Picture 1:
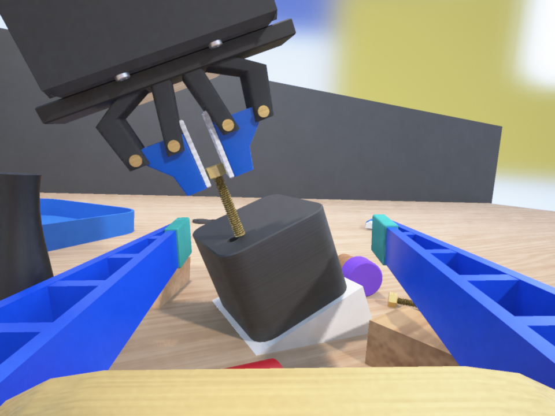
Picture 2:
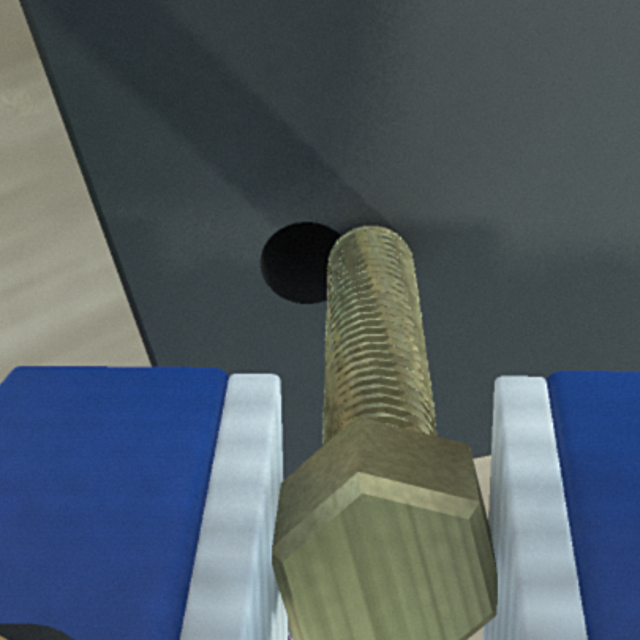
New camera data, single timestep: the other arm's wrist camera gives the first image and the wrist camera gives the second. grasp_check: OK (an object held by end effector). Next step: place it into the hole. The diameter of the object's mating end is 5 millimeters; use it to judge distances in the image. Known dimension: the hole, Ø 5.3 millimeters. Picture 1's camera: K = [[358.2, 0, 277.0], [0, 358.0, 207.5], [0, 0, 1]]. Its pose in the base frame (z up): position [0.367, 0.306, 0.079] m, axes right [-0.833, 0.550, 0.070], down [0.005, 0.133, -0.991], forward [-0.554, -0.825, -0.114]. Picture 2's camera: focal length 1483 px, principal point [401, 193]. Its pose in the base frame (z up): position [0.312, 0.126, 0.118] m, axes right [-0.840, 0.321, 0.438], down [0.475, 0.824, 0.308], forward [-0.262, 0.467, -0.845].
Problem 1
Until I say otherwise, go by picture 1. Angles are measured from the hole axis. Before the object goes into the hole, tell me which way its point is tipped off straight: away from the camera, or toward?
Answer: Toward
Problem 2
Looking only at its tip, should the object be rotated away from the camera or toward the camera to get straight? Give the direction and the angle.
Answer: Away from the camera, 8°
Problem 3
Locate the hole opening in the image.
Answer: [233, 239]
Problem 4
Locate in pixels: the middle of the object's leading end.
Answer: [240, 235]
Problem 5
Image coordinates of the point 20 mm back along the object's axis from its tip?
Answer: [224, 193]
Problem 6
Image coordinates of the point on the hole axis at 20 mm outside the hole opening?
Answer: [216, 198]
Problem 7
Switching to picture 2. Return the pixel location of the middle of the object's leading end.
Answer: [370, 264]
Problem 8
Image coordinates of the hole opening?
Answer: [307, 263]
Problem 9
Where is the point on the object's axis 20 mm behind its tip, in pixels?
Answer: [379, 426]
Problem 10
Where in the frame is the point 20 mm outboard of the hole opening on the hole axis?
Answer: [296, 478]
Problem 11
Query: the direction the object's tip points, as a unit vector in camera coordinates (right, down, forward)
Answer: [-0.04, -0.31, 0.95]
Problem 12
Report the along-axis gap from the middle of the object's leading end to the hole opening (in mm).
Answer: 0
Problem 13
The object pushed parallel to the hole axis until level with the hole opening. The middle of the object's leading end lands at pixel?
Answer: [370, 260]
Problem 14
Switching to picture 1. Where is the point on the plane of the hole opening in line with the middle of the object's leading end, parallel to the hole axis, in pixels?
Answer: [240, 236]
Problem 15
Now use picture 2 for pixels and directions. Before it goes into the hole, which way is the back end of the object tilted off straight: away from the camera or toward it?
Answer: The back end is tilted 8° toward the camera.
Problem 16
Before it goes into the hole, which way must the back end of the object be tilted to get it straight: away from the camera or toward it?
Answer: The back end must be tilted 8° away from the camera.
